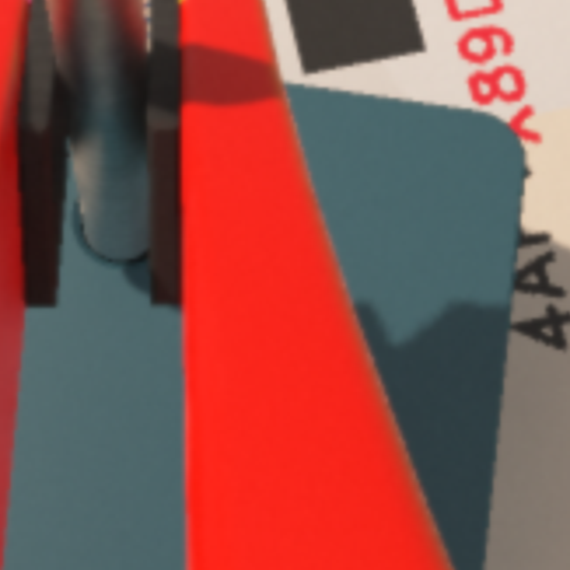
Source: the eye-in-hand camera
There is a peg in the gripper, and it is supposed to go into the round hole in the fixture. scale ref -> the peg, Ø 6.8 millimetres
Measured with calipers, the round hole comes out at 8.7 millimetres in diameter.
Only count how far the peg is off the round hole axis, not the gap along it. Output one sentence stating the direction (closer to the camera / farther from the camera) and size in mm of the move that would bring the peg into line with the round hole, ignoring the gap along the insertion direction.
Move it 2 mm farther from the camera.
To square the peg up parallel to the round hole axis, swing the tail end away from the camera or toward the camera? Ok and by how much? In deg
0°
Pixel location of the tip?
(120,226)
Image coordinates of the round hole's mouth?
(125,218)
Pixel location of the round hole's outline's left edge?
(79,222)
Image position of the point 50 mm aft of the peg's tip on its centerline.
(98,20)
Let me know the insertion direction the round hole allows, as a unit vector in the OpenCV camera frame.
[0.01, 0.36, 0.93]
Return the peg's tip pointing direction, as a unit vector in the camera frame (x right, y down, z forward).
[0.02, 0.36, 0.93]
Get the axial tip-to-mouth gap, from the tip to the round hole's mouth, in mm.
5 mm
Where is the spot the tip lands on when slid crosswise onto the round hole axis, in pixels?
(124,202)
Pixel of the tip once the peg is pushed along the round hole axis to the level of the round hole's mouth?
(121,240)
